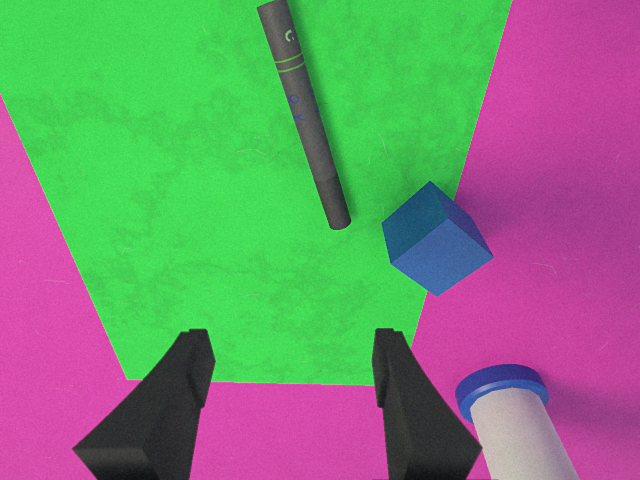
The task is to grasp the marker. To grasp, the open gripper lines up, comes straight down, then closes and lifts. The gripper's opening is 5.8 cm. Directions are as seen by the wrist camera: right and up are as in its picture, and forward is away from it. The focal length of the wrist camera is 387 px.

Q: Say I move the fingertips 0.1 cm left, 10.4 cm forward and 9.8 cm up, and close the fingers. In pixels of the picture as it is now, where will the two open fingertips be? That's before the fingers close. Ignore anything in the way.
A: (256, 145) and (348, 145)

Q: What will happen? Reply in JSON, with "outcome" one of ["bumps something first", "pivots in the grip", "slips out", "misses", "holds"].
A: {"outcome": "holds"}
